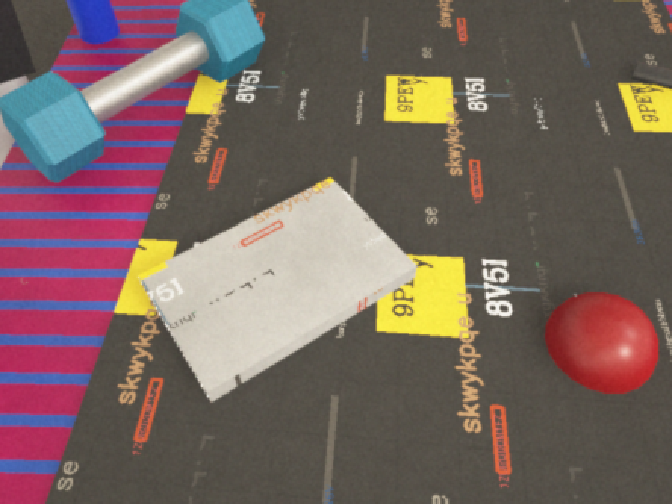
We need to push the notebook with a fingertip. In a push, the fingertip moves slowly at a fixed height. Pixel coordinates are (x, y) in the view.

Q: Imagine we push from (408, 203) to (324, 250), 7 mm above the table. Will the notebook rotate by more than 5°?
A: No.
